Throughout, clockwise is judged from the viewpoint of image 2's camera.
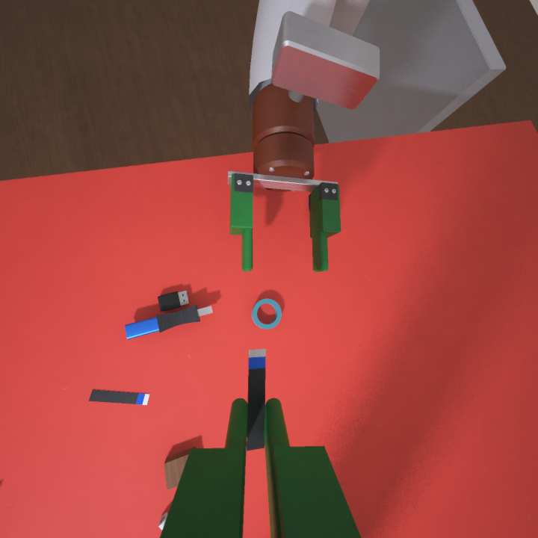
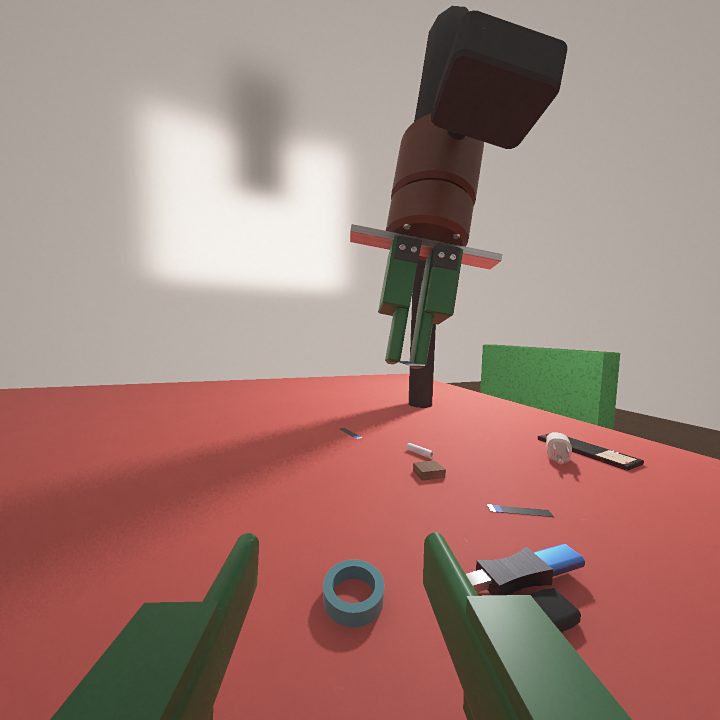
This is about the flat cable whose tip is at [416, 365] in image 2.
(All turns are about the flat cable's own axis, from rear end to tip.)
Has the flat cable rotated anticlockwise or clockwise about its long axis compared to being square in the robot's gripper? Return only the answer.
Anticlockwise
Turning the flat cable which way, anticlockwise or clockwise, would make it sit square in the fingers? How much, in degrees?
10 deg clockwise
